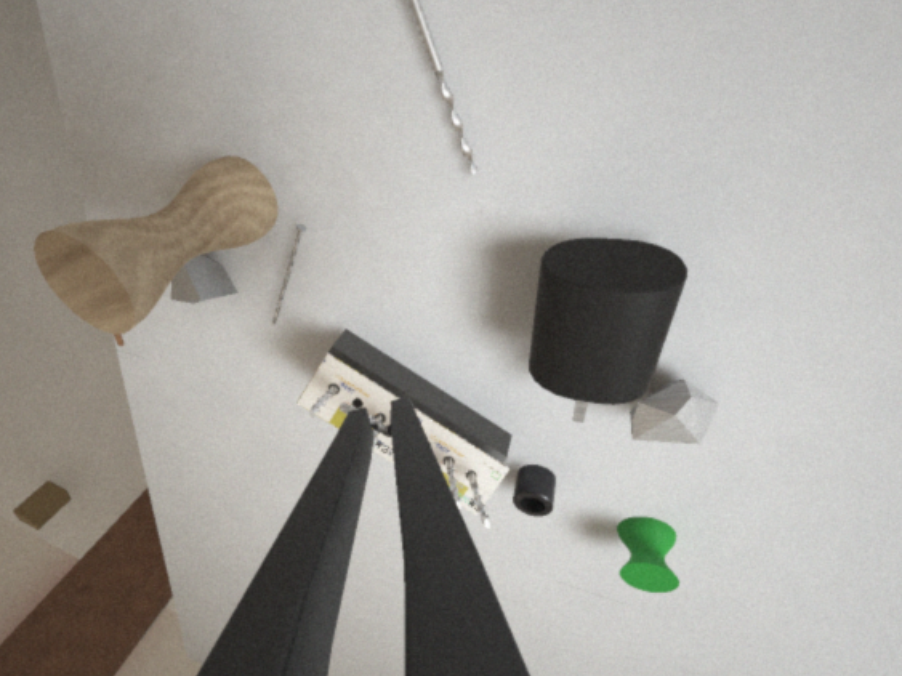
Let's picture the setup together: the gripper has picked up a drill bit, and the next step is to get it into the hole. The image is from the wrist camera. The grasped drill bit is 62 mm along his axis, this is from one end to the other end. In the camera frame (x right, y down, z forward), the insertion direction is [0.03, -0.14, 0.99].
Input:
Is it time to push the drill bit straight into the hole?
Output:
Not yet. Tilt the drill bit's rear end 21° left and 7° down in the image, pivoting on its leading end. Move the drill bit 1 mm right and 6 mm down in the image. Then slide it straight in.
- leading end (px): (343, 407)
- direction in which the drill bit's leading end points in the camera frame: [-0.32, -0.01, 0.95]
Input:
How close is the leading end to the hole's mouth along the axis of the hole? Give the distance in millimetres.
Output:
Hard to tell from nearly end-on: roughly 16 to 39 mm. A side view would help.
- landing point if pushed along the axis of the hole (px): (354, 391)
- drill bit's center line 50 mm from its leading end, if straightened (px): (316, 447)
